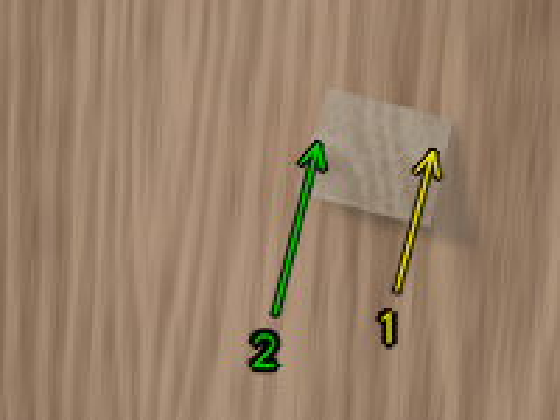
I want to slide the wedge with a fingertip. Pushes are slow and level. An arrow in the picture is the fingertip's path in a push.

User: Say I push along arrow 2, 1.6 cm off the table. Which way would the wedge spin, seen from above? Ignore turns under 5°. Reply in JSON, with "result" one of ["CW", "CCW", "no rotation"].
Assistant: {"result": "CW"}
